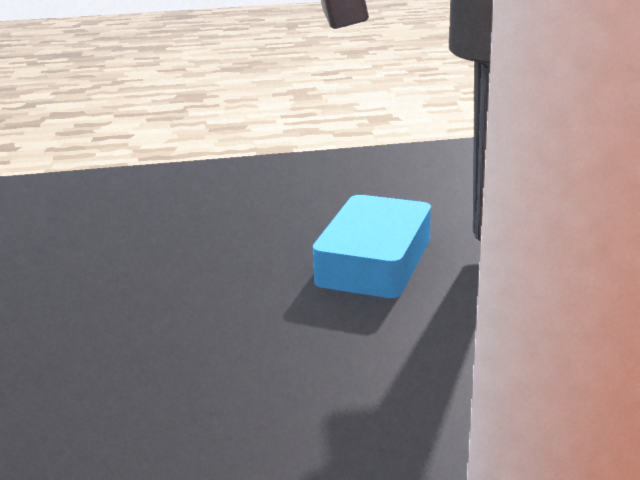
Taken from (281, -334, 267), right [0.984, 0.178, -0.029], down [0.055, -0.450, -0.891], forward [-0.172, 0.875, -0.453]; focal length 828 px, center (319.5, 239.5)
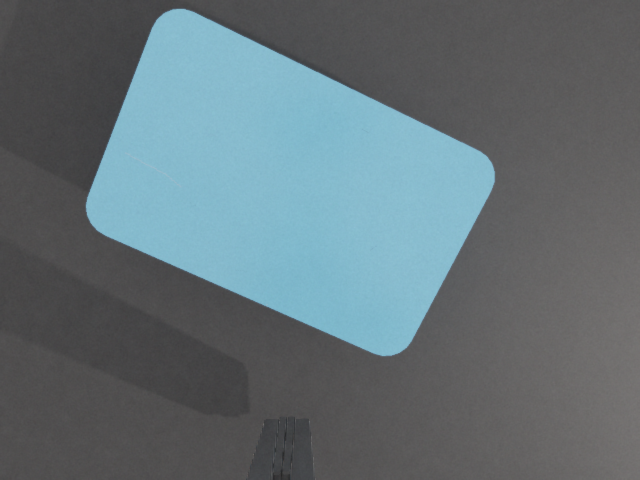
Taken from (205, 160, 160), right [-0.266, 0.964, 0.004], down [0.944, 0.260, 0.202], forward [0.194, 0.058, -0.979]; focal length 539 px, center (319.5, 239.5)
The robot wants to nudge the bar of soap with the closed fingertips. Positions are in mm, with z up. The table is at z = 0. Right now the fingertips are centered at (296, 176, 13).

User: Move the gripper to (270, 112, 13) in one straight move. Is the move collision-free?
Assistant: Yes

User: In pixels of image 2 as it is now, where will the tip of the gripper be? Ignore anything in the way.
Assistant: (93, 308)

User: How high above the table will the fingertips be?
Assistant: 13 mm

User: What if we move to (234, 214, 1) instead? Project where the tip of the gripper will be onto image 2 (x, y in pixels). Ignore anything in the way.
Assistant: (461, 271)

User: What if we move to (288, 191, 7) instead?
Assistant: (342, 417)

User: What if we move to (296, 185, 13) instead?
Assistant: (317, 449)
